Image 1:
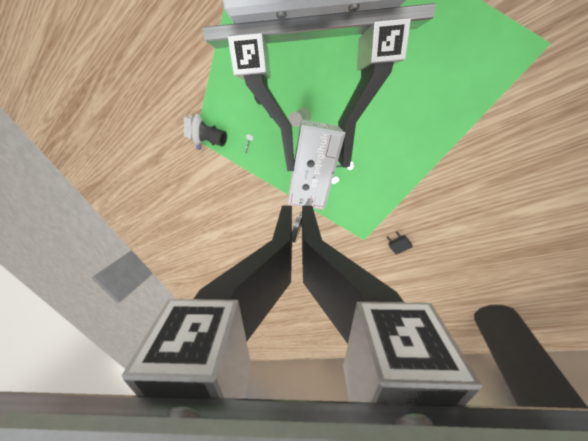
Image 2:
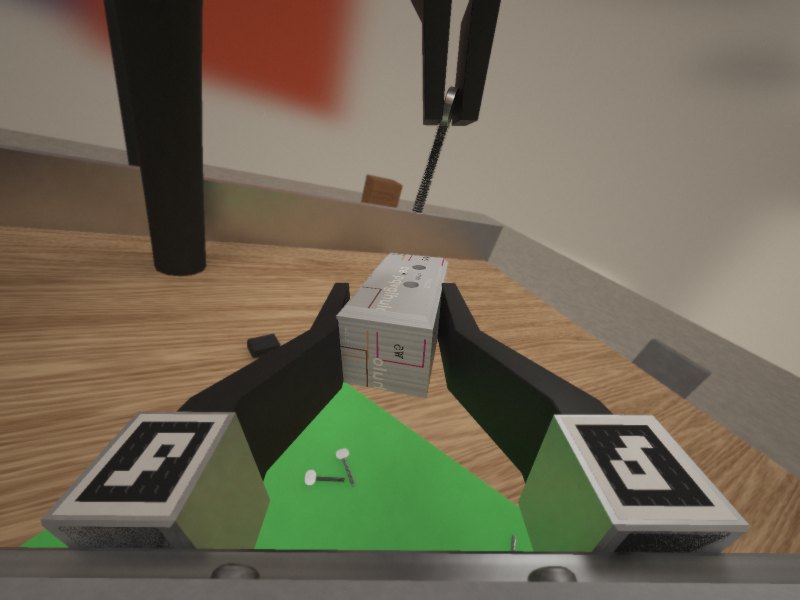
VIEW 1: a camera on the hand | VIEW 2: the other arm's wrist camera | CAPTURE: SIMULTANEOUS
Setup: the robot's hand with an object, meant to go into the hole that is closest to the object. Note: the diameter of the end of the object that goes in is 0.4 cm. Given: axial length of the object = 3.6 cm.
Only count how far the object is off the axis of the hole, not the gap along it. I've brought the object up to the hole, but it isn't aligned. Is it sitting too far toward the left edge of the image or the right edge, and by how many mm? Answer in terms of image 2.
The left edge, 2 mm

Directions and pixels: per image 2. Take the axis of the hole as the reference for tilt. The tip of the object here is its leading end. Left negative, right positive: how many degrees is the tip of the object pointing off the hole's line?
-14°

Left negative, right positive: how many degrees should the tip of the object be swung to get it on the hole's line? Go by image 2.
14°
